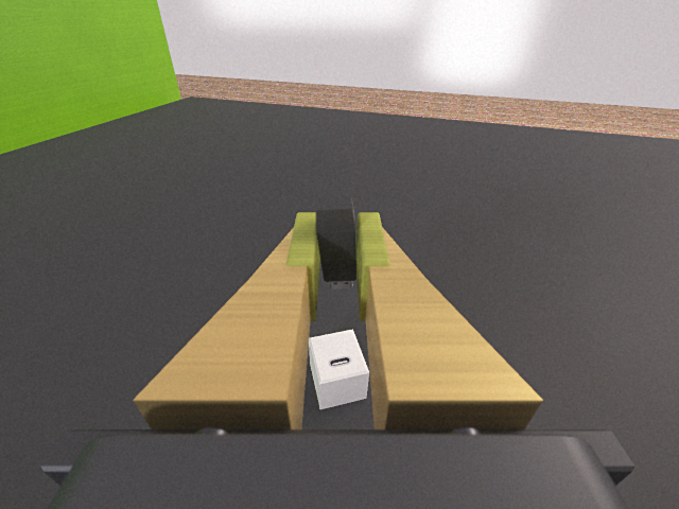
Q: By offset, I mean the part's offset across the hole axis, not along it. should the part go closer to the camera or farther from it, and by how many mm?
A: farther from the camera, 1.3 mm
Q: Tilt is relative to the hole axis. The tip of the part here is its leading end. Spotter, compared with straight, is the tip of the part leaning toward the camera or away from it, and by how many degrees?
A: Away from the camera, 12°
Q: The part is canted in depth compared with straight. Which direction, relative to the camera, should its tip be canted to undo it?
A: Toward the camera
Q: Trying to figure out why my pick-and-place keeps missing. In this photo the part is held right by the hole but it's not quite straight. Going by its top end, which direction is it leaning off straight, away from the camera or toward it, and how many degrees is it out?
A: Toward the camera, 12°
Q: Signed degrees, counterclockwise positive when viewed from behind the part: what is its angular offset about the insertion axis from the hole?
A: -15
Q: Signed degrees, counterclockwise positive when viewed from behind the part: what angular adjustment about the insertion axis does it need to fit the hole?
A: +15
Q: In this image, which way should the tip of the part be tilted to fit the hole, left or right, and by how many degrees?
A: Left, 4 degrees
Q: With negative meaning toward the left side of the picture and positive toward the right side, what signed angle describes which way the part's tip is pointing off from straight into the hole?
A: +4°
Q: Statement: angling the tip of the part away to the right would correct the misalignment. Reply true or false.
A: false
